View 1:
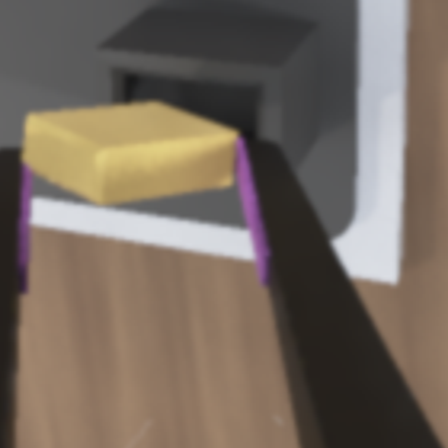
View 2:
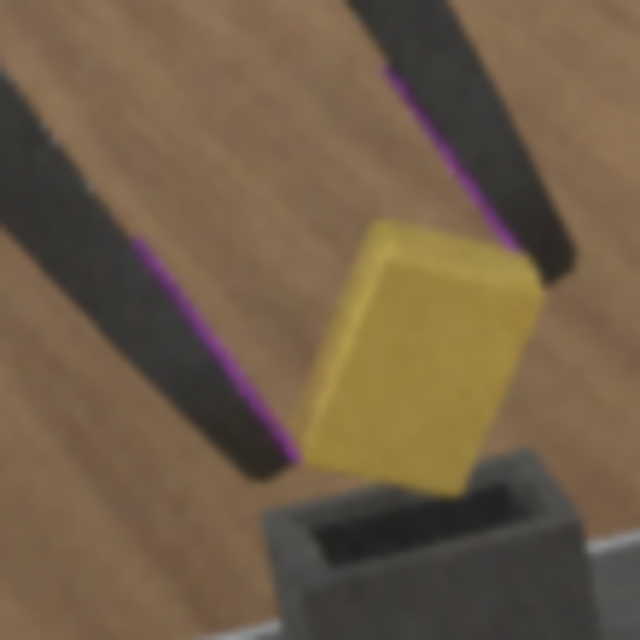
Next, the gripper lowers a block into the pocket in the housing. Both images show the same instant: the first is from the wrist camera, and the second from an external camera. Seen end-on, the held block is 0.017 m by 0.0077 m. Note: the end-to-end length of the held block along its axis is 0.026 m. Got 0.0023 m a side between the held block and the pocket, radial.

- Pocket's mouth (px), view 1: (186, 120)
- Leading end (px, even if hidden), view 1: (197, 141)
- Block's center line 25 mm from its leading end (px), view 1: (65, 158)
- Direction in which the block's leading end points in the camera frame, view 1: [0.76, 0.00, 0.65]
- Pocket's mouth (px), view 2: (419, 515)
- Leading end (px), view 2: (371, 466)
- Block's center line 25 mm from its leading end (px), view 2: (457, 262)
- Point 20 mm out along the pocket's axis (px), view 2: (390, 339)
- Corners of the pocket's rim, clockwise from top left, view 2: (304, 517), (504, 468), (536, 513), (331, 564)
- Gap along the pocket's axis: 6 mm
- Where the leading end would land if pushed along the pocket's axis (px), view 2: (381, 523)
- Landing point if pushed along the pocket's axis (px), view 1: (211, 126)
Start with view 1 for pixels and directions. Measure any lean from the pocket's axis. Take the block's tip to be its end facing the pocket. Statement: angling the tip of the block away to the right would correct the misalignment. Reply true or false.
false
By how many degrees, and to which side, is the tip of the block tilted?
27° to the right
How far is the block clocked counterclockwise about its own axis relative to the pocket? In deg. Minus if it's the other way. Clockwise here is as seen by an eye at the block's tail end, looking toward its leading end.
-3
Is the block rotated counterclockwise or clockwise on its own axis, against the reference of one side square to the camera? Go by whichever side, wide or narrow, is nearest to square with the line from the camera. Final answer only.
Clockwise
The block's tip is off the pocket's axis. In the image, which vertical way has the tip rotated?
Down
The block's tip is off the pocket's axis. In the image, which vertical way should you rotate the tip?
Up
